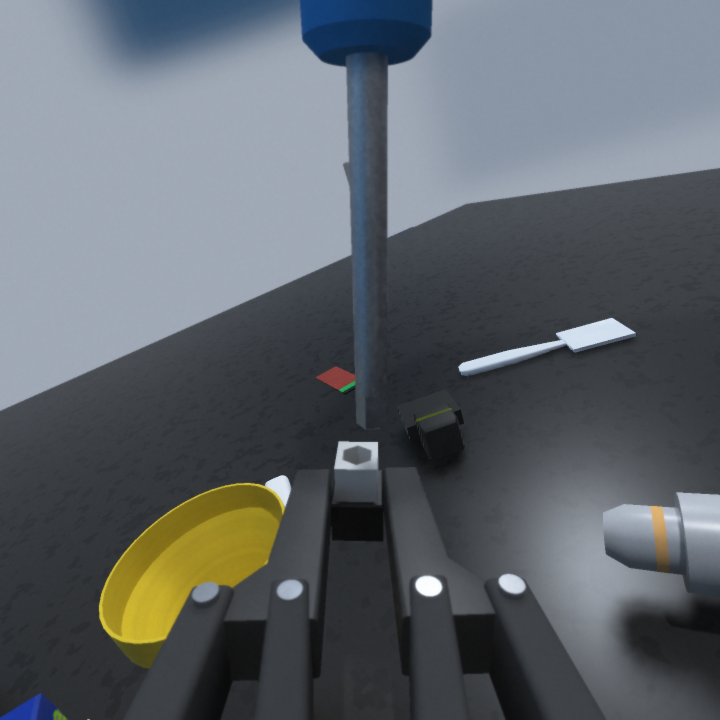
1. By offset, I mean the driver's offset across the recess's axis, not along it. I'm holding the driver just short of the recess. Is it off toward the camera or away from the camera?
It's off away from the camera.
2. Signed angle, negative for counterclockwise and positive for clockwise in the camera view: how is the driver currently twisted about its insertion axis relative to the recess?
20°
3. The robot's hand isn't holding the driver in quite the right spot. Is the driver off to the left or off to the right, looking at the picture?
It's off to the right.
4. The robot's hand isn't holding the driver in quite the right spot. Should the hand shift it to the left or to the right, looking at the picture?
It should shift it to the left.
